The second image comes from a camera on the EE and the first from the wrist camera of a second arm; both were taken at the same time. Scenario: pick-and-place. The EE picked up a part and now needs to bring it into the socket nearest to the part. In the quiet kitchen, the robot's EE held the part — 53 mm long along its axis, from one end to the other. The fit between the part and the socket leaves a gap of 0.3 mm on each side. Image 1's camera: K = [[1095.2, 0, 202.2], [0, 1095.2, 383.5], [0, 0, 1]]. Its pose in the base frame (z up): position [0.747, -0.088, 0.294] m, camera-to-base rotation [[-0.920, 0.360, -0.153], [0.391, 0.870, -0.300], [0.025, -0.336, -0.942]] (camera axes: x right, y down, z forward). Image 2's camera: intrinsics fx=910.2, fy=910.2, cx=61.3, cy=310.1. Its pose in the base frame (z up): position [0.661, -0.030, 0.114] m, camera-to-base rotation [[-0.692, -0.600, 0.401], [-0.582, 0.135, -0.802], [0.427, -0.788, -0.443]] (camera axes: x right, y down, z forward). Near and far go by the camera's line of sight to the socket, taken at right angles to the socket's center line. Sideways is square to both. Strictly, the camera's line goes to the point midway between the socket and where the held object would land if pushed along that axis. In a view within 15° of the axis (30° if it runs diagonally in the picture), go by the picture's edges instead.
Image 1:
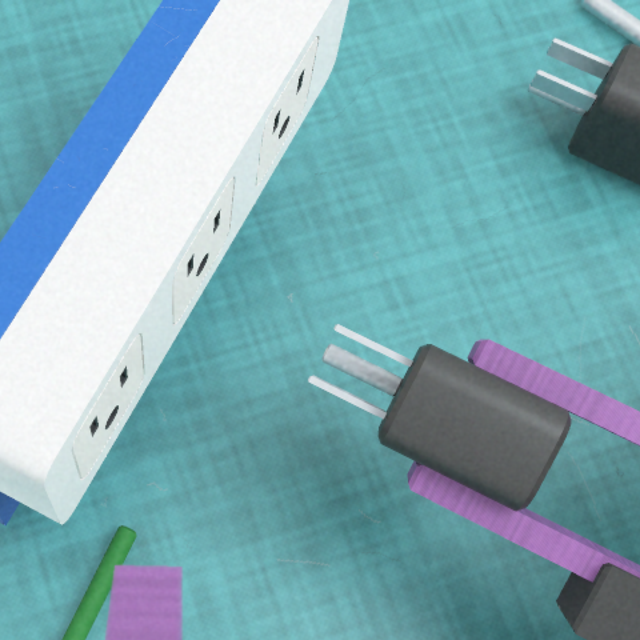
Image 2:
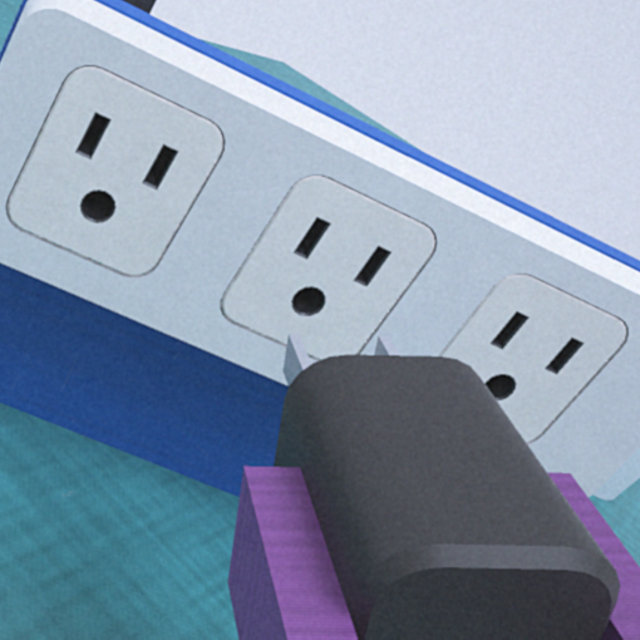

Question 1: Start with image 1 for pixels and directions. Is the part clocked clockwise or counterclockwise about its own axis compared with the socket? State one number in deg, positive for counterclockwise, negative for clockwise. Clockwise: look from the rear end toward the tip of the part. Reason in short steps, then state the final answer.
Across its tip, its midline runs from (309, 380) to (337, 323)
Matched to the socket, that would run from (310, 377) to (337, 326)
So it's rolled about 24° counterclockwise
=> 24
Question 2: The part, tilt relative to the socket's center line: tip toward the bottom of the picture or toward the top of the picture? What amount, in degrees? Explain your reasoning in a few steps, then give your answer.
Tip at (323, 352)
50 mm back along its center line: (527, 452)
If it were straight, that would be at (526, 453)
The difference has a component of 1.2 px toward the top of the picture
At about 4.54 px/mm, that's 1.2 / 4.54 = 0.3 mm
Its rear end leans asin(0.3 / 50) = 0° that way
=> 0 degrees
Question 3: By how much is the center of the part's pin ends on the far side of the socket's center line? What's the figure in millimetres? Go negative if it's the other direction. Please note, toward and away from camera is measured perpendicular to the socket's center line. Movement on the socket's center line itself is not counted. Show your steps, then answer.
Image 1: tip at (323, 352), socket at (203, 253)
Image 2: tip at (328, 381), socket at (326, 275)
Let g be the gap along the axis, d the offset away from image 1's camera, and s the offset downward in image 1
s ≈ 7.8 mm
In image 1 it looks 34.4 mm out along the axis: 0.98 g + 0.19 d = 34.4
In image 2 it looks 14.1 mm out along the axis: 0.5 g + 0.72 d - 0.47 s = 14.1
Solving: g = 35.0 mm, d = 0.3 mm
=> 0.3
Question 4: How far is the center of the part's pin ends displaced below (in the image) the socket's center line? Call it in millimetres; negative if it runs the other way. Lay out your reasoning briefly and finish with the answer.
Tip at (323, 352), socket at (203, 253)
Gap along the axis ≈ 35.0 mm
Pushed straight in, it lands at (188, 284)
Its miss has a component of 34.1 px toward the bottom of the picture
Scale that way ≈ 4.34 px/mm
Offset = 34.1 / 4.34 = 7.9 mm
=> 7.9
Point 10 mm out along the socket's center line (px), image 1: (241, 272)
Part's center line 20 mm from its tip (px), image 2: (366, 469)
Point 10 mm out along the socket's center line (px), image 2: (340, 302)
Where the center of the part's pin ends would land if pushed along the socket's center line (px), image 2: (282, 274)
